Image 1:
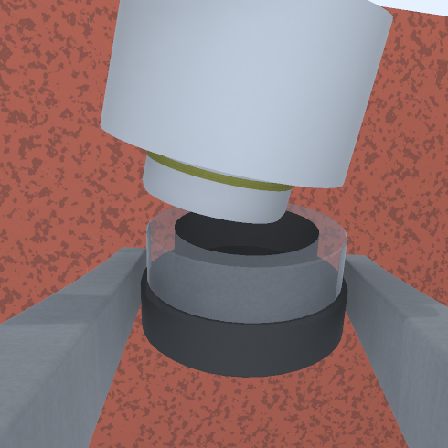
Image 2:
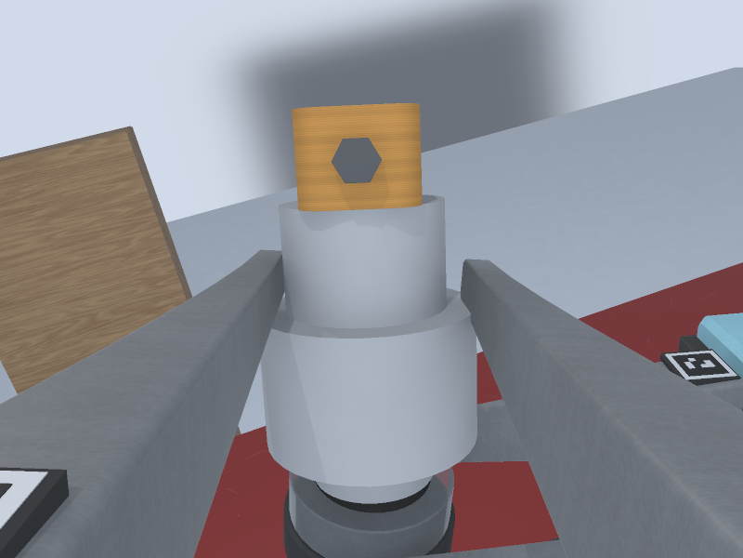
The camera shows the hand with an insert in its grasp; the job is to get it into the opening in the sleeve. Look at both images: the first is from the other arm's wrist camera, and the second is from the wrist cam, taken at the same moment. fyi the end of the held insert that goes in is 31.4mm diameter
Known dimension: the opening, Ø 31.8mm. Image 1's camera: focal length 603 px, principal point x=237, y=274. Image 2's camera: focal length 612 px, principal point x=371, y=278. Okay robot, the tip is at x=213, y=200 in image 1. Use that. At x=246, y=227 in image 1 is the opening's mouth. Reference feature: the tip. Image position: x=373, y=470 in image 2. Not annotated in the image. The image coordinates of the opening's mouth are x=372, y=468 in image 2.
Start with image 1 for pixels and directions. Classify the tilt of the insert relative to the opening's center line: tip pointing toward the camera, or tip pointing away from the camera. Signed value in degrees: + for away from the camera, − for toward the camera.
-6
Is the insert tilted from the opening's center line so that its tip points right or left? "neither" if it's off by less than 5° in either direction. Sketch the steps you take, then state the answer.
Tip at x=213, y=200
30 mm back along its center line: x=246, y=56
If it were straight, that would be at x=216, y=53
The difference has a component of 29.5 px right
At about 5.06 px/mm, that's 29.5 / 5.06 = 5.8 mm
Its back end leans asin(5.8 / 30) = 11° that way, so its tip points left
=> left
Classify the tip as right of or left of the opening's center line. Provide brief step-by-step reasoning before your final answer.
Tip at x=213, y=200, opening at x=246, y=227
Gap along the axis ≈ 6.0 mm
Pushed straight in, it lands at x=212, y=226
Its miss has a component of 34.4 px left
Scale that way ≈ 4.54 px/mm
Offset = 34.4 / 4.54 = 7.6 mm
=> left
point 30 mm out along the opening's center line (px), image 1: x=253, y=86
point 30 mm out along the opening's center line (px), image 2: x=378, y=372
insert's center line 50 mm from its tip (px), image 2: x=365, y=276
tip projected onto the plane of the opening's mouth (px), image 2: x=372, y=488
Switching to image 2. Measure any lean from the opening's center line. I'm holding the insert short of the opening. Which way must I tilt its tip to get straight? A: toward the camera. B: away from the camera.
B
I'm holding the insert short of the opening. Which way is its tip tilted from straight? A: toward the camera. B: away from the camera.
A
